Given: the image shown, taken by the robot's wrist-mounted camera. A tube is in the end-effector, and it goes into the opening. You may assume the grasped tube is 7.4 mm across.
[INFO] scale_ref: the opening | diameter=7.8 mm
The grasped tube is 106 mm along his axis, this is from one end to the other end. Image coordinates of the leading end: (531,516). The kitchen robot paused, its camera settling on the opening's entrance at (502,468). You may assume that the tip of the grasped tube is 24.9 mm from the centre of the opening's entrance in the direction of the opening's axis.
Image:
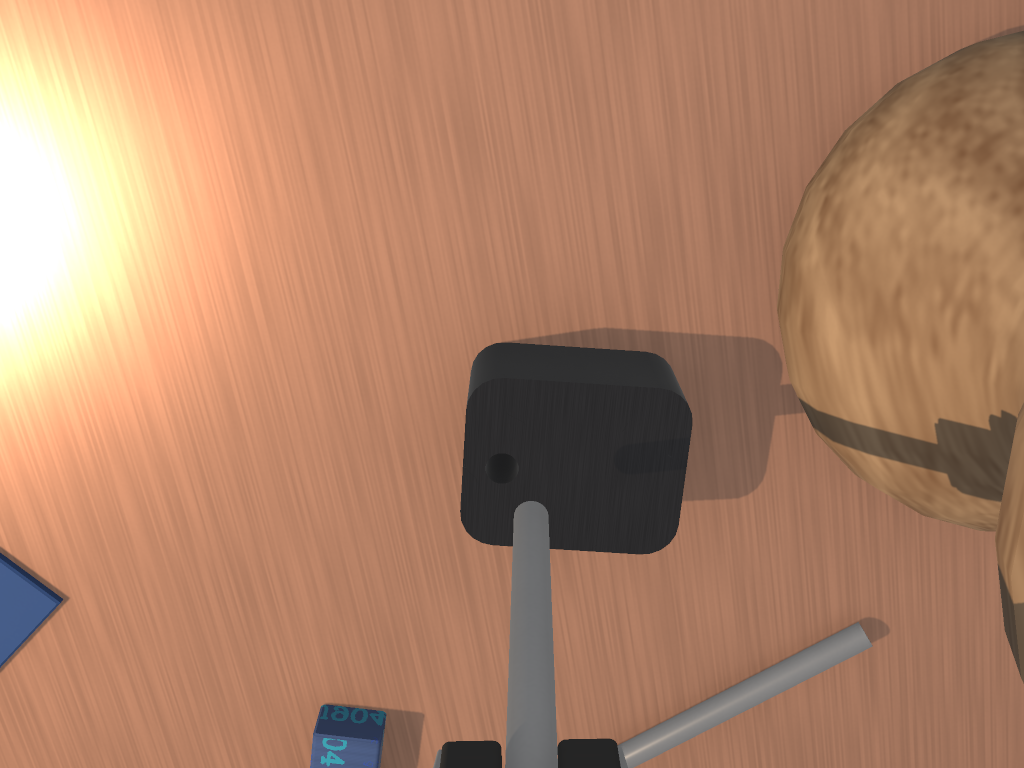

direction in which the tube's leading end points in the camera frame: [0.02, -0.32, 0.95]
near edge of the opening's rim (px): (501,453)
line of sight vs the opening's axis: 24°
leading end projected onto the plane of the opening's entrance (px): (529,469)

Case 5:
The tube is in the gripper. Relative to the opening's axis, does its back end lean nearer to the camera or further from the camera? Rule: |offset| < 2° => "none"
none

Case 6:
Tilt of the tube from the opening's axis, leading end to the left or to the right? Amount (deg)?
right, 1°

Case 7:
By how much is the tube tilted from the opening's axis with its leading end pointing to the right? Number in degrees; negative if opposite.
1
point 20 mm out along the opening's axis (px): (501,506)
